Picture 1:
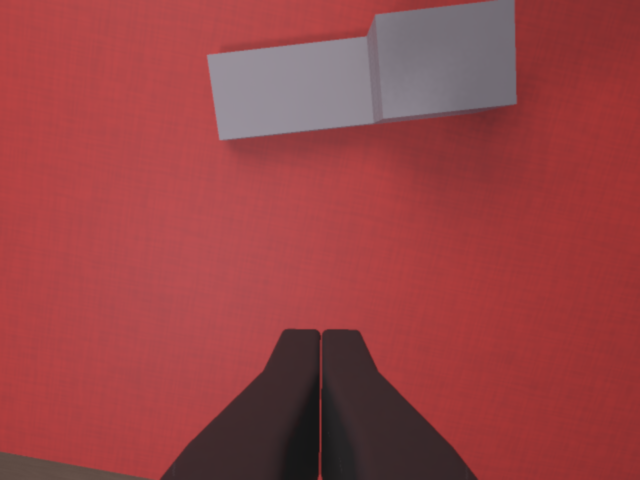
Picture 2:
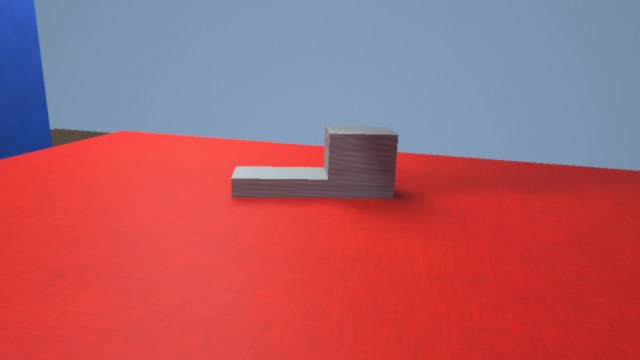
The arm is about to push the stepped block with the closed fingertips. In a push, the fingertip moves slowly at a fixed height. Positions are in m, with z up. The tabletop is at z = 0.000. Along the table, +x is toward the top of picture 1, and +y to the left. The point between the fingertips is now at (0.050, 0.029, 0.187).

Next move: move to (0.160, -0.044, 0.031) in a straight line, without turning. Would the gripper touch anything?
Yes.
